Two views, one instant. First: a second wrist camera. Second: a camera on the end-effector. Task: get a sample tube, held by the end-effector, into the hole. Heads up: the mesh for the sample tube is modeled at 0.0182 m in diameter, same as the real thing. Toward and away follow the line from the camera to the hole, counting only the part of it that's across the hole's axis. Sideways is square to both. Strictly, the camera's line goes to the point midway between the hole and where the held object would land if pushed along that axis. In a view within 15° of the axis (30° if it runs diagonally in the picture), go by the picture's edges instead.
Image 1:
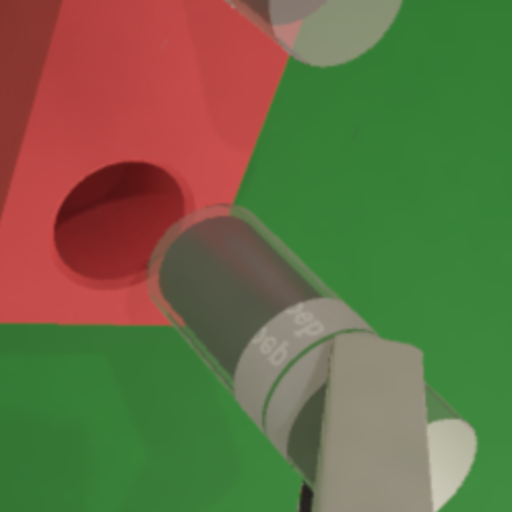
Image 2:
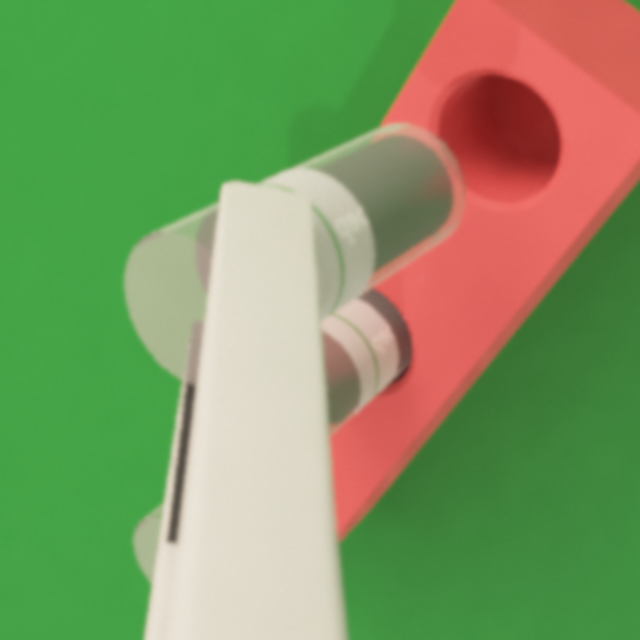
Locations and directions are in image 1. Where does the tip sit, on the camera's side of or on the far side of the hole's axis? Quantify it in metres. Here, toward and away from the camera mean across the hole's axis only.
Camera's side, 0.0005 m
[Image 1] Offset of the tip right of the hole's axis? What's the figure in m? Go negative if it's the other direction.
0.0058
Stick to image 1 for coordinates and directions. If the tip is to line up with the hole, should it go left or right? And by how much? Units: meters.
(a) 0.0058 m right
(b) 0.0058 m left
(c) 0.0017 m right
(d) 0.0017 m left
b
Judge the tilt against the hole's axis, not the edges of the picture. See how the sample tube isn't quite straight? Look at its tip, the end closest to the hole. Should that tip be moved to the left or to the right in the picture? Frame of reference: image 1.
Right
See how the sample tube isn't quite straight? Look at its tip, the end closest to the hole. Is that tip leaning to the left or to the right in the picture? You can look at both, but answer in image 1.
Left
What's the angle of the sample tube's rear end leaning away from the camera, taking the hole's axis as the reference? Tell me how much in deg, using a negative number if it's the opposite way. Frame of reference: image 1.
2
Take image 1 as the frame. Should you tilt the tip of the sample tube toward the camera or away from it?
away
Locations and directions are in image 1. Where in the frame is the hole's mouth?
(124, 226)
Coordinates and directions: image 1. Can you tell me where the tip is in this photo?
(203, 257)
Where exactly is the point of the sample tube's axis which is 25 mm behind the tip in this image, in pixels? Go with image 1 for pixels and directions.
(302, 364)
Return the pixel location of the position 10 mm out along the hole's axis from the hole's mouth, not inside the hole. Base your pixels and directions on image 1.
(153, 262)
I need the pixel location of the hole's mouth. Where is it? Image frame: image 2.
(494, 141)
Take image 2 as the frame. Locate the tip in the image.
(412, 183)
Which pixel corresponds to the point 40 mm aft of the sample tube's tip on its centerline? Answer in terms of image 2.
(231, 284)
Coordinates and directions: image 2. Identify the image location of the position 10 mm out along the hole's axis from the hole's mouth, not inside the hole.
(465, 161)
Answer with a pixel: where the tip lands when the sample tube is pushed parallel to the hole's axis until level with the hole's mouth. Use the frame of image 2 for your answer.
(462, 151)
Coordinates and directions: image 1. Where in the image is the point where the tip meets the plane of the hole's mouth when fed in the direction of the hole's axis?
(154, 199)
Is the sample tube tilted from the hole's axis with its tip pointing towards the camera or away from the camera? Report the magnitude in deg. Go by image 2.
Towards, 1°
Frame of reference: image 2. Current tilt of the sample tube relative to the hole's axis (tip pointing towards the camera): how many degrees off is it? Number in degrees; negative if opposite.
1
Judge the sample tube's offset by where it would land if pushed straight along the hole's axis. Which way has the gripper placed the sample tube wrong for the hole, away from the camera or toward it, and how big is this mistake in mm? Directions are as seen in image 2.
Away from the camera, 5.6 mm.
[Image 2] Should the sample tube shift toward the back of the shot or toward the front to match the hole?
Toward the front
